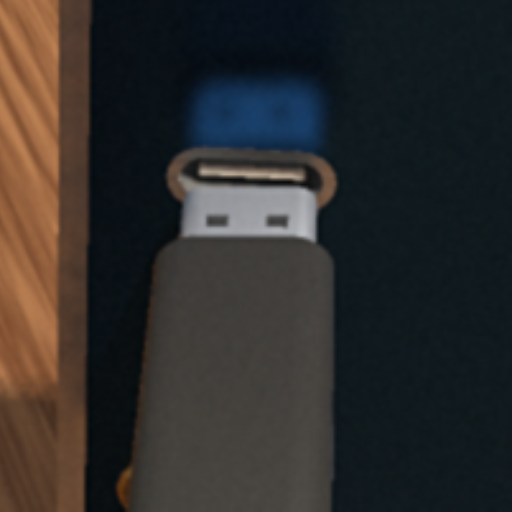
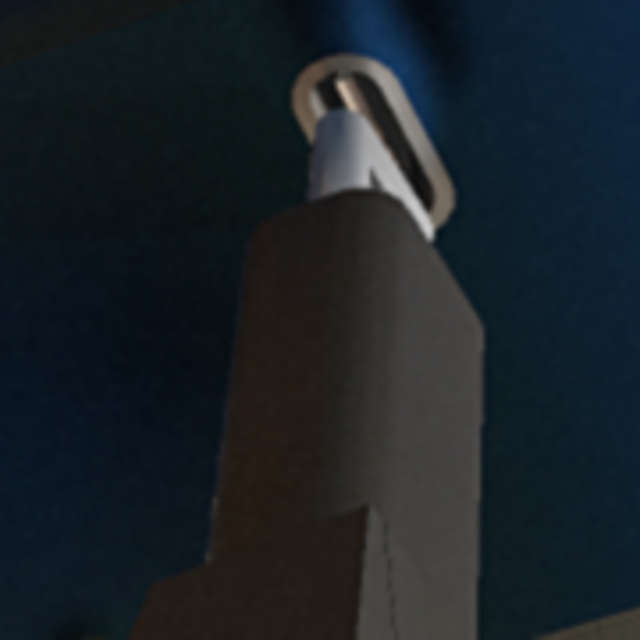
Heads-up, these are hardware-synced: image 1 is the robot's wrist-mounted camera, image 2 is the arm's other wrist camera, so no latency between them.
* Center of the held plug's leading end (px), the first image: [250, 199]
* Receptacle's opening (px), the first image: [251, 180]
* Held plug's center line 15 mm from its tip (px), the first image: [238, 380]
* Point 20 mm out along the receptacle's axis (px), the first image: [236, 412]
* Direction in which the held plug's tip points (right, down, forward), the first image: [0.00, -0.50, 0.87]
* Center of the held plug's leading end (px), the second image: [373, 176]
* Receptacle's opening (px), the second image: [373, 148]
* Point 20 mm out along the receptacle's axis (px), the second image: [367, 474]
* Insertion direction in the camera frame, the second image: [0.02, -0.46, 0.89]
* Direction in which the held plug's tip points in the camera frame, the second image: [0.05, -0.48, 0.88]
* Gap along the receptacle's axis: 2.0 mm
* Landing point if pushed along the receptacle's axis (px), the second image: [374, 147]
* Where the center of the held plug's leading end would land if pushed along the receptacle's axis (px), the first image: [251, 179]
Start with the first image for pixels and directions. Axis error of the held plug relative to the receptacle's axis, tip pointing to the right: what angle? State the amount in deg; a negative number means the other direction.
0.0
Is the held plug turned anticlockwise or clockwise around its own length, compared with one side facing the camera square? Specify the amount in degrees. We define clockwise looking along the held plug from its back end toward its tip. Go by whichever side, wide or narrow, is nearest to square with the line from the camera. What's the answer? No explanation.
4.1 degrees anticlockwise
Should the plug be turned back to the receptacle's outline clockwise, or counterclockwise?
clockwise
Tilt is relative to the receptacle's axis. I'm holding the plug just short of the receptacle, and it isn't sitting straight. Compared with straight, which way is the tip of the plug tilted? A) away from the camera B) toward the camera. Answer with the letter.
B
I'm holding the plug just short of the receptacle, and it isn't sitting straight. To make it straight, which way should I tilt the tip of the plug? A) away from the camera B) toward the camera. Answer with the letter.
A
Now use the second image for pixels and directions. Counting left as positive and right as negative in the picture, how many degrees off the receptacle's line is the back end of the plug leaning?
2.0°
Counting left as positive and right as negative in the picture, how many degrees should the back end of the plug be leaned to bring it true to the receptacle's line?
-2.0°
